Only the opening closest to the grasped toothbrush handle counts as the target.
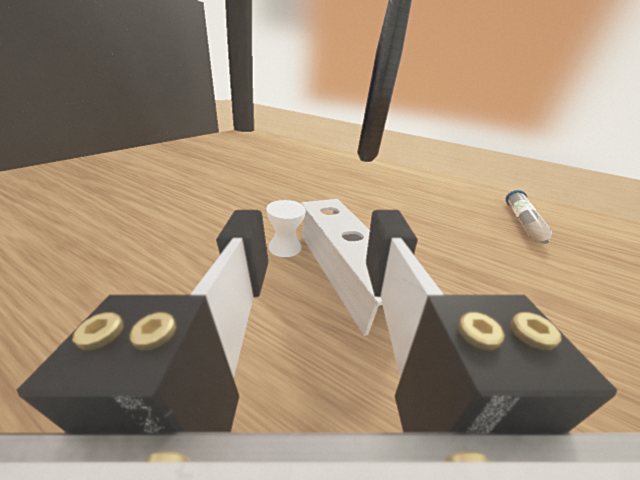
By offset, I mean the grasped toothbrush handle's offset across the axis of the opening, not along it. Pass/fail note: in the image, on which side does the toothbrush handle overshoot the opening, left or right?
Left
